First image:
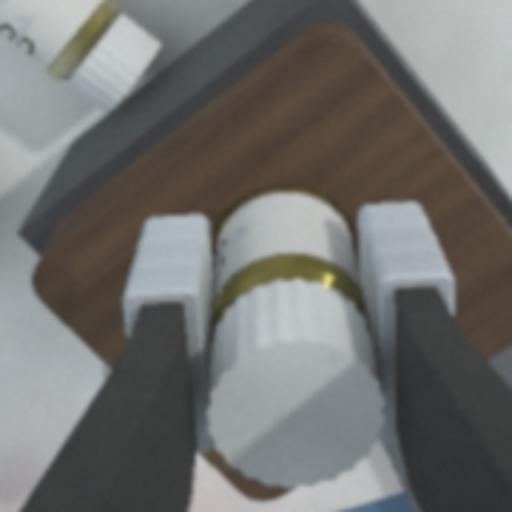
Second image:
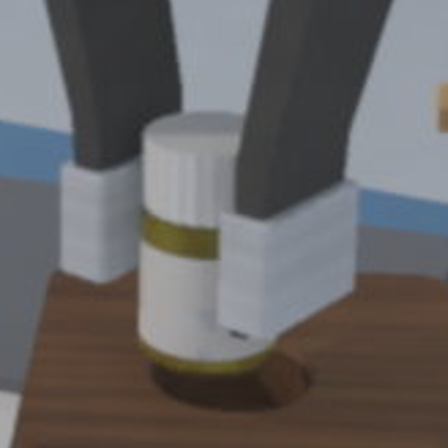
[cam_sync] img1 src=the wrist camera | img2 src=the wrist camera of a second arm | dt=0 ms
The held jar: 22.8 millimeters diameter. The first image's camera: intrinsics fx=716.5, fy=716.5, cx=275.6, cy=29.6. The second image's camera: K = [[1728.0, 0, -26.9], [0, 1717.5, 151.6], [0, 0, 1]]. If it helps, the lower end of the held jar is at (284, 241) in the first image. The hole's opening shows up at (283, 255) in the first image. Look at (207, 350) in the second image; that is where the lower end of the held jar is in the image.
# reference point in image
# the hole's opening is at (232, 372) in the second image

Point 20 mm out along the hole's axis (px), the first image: (287, 325)
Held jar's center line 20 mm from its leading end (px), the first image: (289, 314)
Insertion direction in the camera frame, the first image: [-0.03, -0.25, 0.97]
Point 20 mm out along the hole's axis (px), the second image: (235, 267)
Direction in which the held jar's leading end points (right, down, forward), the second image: [0.03, 0.94, 0.35]
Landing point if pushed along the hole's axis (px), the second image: (206, 386)
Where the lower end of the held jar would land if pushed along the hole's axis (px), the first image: (282, 221)
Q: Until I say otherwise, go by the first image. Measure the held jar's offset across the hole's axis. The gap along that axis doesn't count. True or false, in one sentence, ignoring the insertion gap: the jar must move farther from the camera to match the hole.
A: True, it must move farther from the camera.
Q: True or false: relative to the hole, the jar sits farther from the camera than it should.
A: False
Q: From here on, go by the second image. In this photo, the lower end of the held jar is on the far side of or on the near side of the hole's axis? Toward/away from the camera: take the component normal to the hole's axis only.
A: Near side
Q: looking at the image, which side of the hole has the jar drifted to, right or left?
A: left
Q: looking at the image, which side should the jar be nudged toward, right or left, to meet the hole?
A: right
